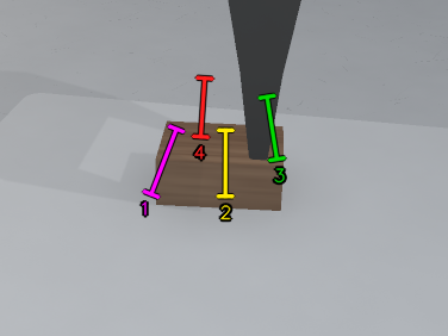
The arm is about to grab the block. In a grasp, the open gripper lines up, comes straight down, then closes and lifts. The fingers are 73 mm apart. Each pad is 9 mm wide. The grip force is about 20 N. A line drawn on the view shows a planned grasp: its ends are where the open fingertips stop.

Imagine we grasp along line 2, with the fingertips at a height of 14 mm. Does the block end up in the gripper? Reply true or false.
true
